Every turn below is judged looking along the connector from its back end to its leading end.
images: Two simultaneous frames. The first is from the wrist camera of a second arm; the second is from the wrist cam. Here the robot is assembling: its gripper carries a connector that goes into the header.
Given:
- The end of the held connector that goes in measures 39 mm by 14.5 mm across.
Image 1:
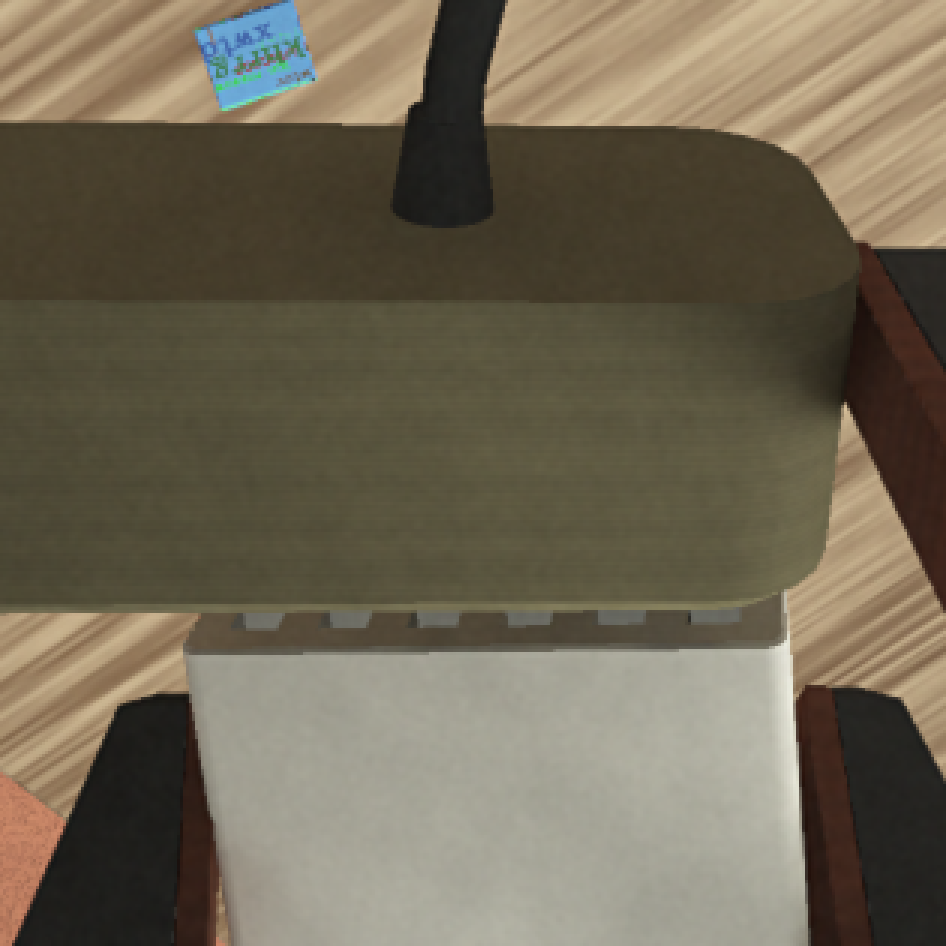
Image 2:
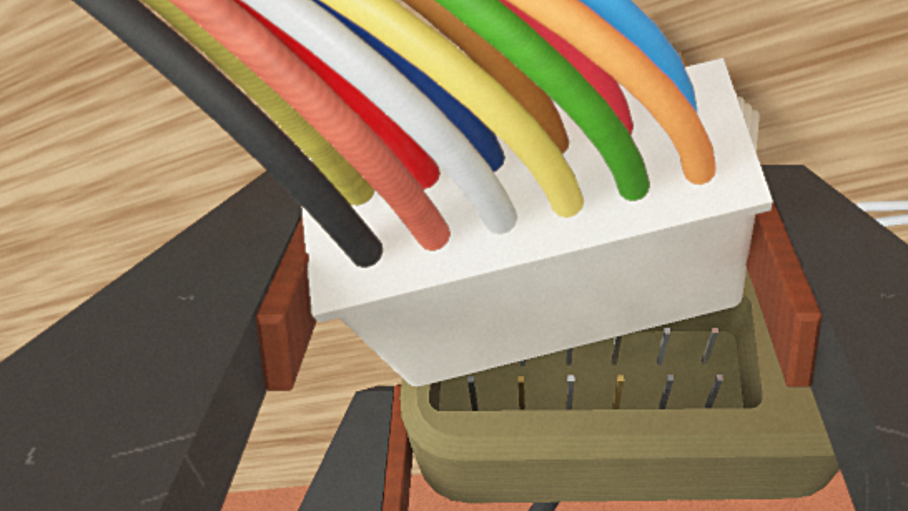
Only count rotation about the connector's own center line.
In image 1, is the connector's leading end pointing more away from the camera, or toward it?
toward
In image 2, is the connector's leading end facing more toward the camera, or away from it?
away
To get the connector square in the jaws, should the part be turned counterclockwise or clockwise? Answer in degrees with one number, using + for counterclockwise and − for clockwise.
-12.0
